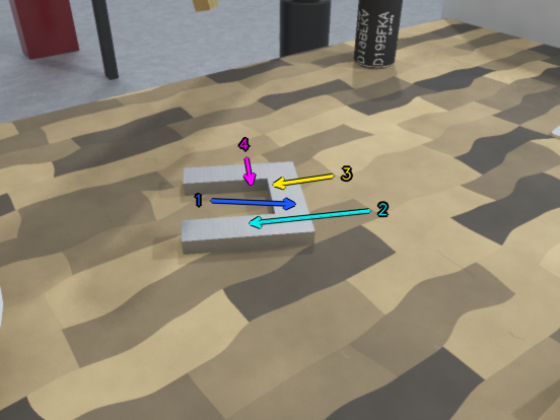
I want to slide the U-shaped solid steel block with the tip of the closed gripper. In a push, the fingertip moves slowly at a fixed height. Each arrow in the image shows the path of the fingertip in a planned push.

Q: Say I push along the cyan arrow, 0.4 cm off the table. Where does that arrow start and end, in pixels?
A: From (368, 210) to (251, 223)

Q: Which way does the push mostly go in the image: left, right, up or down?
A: left

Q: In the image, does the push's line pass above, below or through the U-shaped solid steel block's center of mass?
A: Below it

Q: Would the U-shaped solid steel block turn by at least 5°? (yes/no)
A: yes
